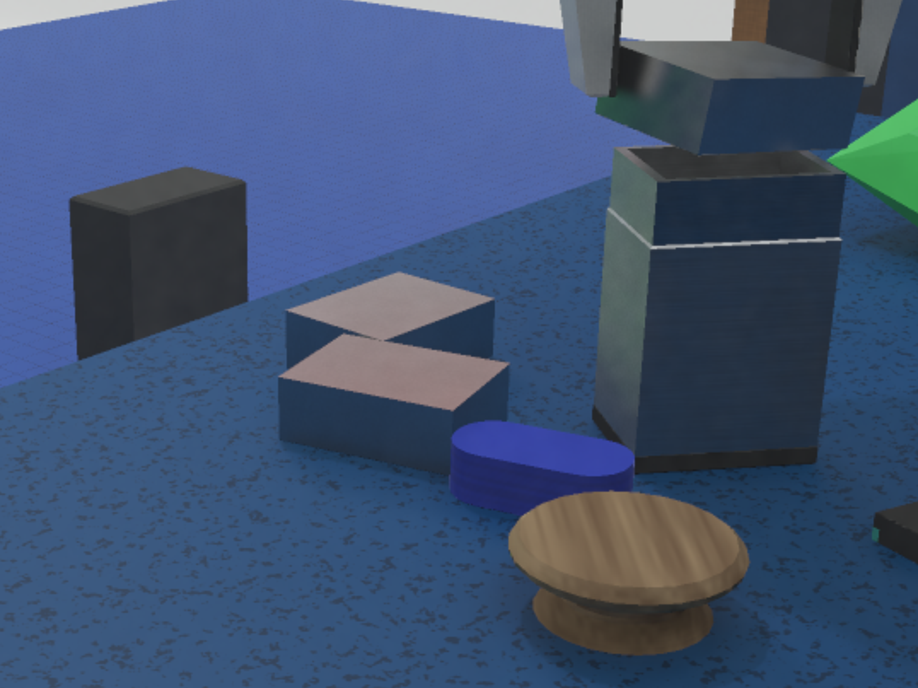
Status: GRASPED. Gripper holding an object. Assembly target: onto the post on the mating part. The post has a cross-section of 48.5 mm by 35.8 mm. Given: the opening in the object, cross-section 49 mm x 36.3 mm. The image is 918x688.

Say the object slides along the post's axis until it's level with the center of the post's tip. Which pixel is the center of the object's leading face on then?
[717, 156]
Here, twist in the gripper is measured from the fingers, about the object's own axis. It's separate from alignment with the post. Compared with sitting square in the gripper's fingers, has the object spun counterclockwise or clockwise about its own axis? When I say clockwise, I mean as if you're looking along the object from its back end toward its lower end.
counterclockwise
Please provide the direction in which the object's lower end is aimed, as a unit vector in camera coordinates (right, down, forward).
[-0.11, 0.91, 0.39]
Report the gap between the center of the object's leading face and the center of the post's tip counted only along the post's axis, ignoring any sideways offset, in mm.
7 mm
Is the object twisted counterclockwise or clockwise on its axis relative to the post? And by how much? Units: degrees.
counterclockwise, 23°
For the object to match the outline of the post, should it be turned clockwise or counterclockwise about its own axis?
clockwise
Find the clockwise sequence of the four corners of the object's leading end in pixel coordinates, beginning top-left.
[594, 113], [739, 109], [847, 149], [697, 156]
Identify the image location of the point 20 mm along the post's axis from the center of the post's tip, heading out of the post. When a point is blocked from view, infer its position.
[733, 82]
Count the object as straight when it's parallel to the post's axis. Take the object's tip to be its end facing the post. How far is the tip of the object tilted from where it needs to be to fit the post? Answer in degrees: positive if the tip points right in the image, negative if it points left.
-7°
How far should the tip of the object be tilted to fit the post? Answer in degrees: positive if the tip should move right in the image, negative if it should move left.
+7°
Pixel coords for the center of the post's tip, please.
[726, 160]
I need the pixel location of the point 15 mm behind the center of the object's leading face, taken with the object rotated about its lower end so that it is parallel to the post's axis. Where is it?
[725, 73]
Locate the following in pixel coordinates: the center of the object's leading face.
[720, 131]
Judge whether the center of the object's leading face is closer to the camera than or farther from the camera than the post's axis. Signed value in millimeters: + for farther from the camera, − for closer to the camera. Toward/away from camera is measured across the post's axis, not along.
3
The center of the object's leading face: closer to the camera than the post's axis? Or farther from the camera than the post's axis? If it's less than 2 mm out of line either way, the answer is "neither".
farther
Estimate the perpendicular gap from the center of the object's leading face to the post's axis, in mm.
4 mm
